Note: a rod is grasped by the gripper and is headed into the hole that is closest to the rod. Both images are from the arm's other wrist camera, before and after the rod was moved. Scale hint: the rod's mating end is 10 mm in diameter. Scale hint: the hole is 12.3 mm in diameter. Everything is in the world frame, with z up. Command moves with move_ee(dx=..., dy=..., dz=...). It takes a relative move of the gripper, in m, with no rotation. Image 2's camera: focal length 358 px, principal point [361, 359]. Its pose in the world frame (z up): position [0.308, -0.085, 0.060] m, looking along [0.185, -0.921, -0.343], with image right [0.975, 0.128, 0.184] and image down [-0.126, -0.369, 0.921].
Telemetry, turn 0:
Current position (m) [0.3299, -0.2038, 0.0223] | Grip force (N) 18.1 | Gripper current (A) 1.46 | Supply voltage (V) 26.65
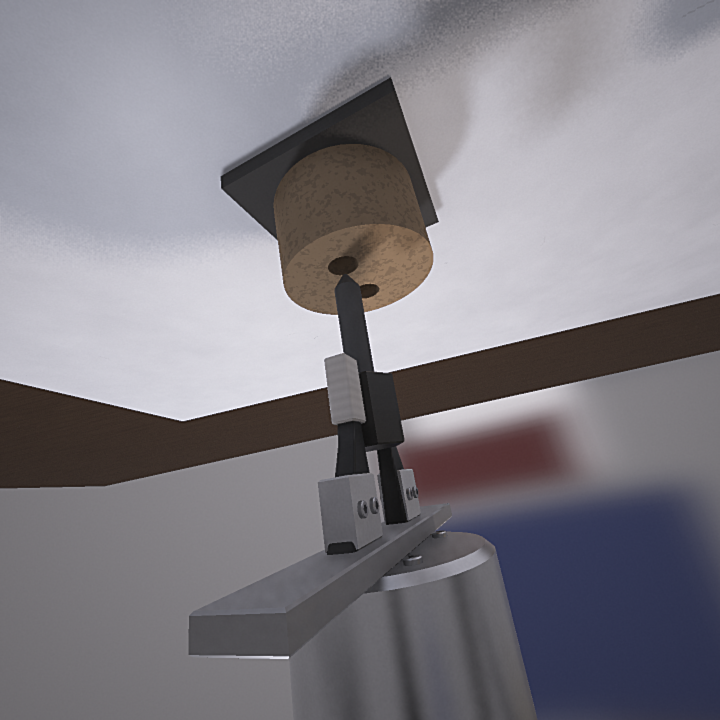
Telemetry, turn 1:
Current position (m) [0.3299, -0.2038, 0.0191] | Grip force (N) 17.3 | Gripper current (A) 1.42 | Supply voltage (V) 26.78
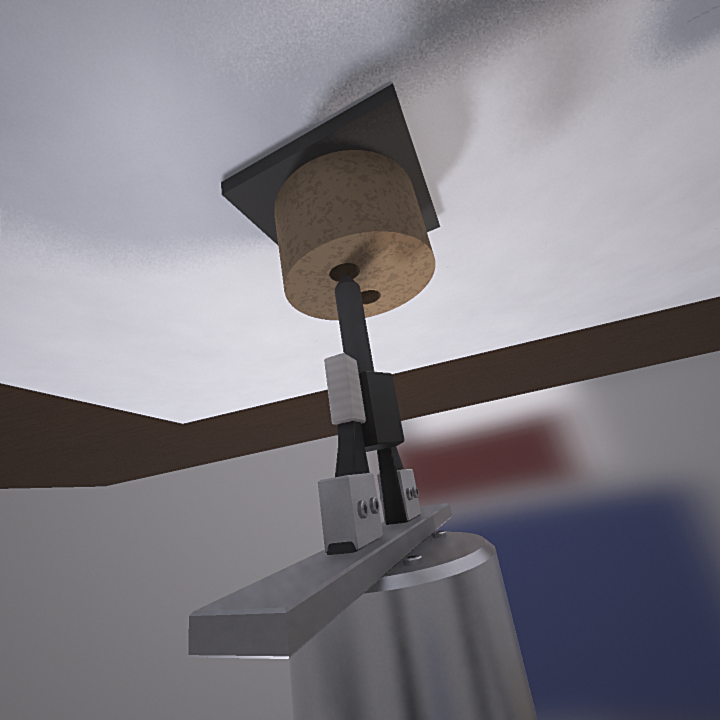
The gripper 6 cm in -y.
move_ee(dx=0.0000, dy=-0.0600, dz=0.0000)
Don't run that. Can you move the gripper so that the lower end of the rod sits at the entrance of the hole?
move_ee(dx=-0.0001, dy=0.0009, dz=-0.0006)
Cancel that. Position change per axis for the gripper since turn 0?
[0.0000, 0.0000, -0.0032]
